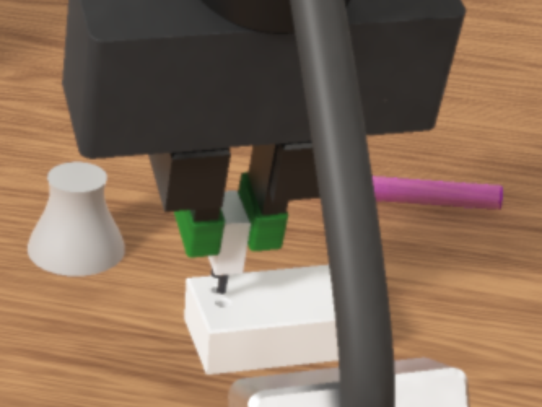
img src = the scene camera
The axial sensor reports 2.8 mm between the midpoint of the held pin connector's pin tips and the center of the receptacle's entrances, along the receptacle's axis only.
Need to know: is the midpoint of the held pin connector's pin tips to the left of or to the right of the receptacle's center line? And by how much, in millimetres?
0.9 mm left
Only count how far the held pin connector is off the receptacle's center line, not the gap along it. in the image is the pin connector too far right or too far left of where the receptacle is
too far left
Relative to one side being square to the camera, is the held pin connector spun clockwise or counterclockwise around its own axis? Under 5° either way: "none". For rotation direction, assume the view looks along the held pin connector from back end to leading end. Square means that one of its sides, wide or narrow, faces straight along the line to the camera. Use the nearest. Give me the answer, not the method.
Counterclockwise
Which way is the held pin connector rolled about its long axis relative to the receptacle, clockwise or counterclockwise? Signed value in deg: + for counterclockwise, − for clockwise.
0
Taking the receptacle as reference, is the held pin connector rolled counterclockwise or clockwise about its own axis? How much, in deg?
0°
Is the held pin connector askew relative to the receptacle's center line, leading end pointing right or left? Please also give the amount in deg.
4° left
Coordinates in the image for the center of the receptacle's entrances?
(220,296)
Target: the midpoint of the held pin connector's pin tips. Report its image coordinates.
(218,283)
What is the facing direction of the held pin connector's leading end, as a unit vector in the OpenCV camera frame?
[-0.11, 0.84, 0.53]
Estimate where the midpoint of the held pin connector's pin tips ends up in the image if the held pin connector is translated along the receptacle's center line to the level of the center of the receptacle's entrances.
(217,290)
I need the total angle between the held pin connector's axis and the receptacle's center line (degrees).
7
